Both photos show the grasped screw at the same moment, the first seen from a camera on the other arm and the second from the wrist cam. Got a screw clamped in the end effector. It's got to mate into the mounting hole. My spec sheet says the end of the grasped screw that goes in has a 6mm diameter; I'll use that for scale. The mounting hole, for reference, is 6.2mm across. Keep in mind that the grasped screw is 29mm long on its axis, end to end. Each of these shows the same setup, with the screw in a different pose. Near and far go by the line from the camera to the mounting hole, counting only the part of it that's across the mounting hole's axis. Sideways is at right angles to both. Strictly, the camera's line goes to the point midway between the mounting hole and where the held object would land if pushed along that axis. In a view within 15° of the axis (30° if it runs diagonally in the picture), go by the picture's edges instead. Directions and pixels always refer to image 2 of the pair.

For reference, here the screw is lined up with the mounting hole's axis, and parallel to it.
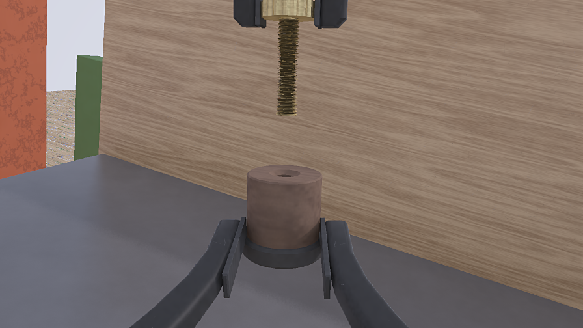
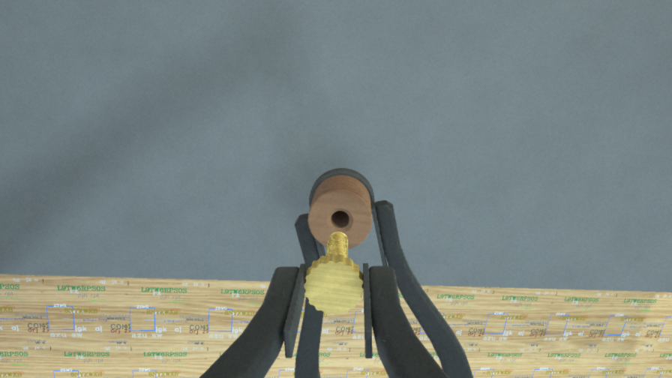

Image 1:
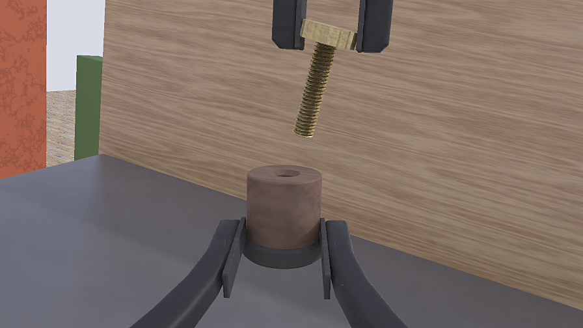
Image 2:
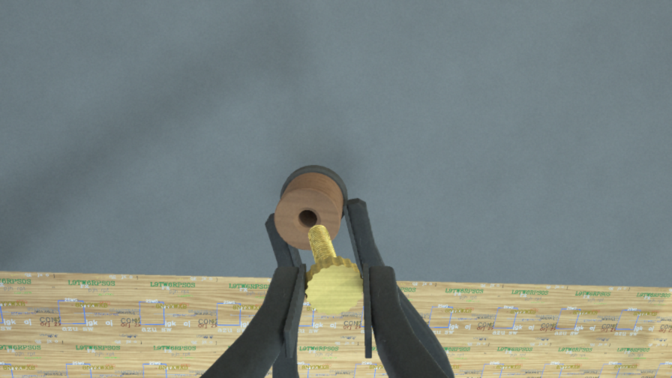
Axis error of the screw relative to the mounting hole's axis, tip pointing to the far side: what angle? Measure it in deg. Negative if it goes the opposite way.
-1

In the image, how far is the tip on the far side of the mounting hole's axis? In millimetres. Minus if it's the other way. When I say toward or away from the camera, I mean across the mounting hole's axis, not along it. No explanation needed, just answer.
-1.7

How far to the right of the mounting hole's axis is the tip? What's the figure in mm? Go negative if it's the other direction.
4.3

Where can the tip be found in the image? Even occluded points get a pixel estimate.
[317, 233]

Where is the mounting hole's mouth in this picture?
[307, 220]

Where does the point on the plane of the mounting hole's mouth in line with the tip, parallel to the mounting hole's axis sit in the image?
[321, 219]

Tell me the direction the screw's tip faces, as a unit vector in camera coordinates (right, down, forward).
[-0.18, -0.40, 0.90]

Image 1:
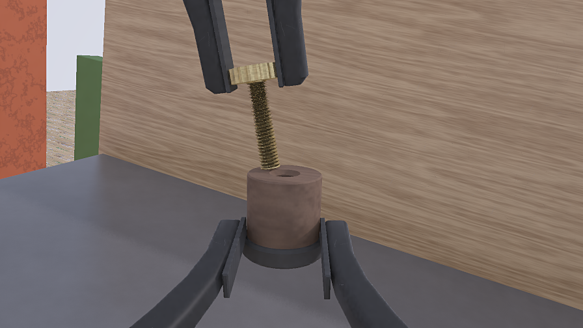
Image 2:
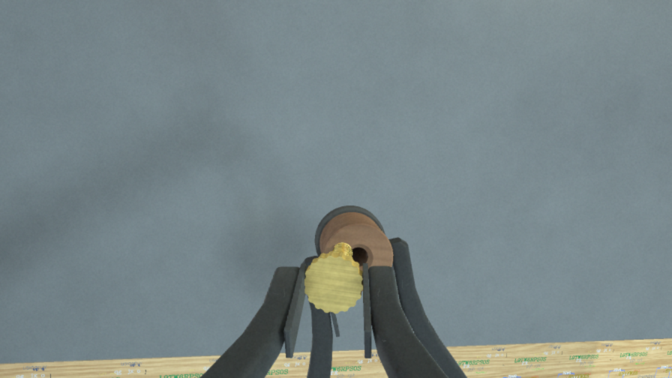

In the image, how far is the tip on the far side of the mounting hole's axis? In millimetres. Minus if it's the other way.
-4.1

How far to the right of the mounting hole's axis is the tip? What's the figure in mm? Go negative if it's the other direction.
-3.6

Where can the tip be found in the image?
[342, 251]

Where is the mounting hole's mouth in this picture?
[358, 258]

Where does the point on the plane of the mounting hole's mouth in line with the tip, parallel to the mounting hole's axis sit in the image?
[342, 251]

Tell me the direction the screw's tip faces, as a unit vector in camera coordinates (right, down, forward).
[0.09, -0.15, 0.98]

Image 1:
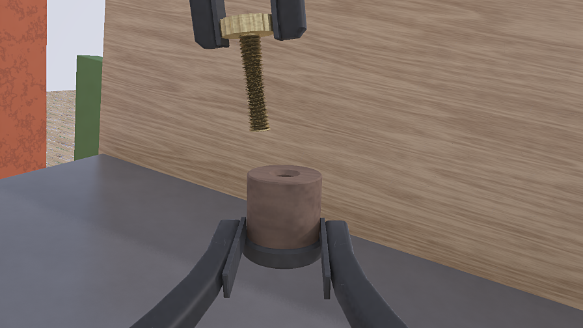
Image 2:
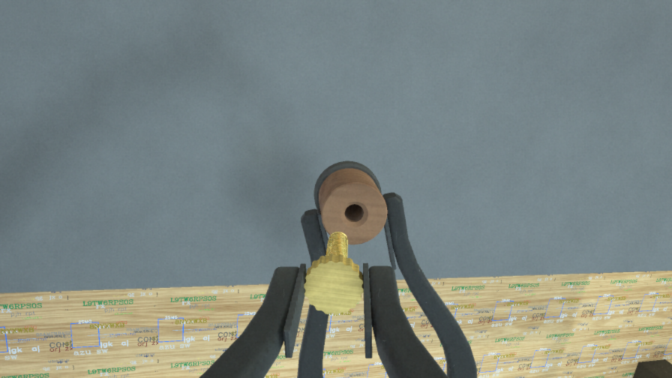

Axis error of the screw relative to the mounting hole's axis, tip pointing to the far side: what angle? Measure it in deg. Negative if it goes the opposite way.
2

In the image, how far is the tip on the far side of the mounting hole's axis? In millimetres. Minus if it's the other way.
1.7

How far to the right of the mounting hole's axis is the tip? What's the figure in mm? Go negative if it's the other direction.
-7.1

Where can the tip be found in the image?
[338, 240]

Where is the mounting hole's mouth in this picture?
[354, 214]

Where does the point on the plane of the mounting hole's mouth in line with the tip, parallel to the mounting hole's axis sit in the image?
[334, 225]

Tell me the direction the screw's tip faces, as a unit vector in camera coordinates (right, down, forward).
[0.04, -0.30, 0.95]

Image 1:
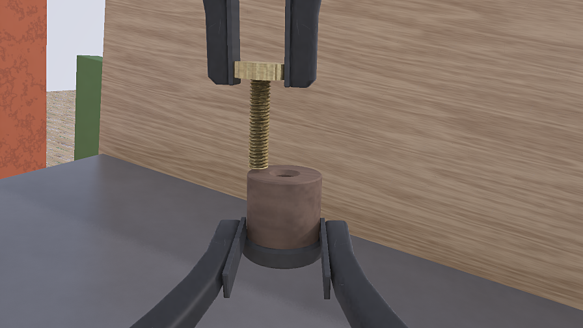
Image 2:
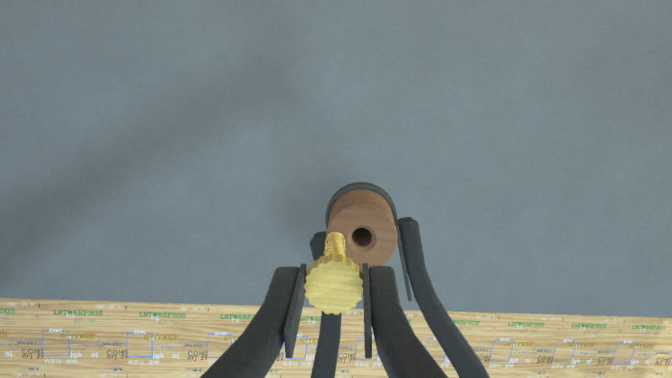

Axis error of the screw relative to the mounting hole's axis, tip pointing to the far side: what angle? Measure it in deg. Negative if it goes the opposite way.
-2

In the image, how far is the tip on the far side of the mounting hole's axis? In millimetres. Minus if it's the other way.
0.6

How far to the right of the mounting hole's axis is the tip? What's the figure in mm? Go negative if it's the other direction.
-7.9

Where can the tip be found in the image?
[335, 240]

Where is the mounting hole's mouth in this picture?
[361, 238]

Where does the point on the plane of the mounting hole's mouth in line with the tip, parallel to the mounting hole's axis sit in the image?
[335, 239]

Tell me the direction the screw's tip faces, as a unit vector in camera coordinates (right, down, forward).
[0.01, -0.30, 0.95]
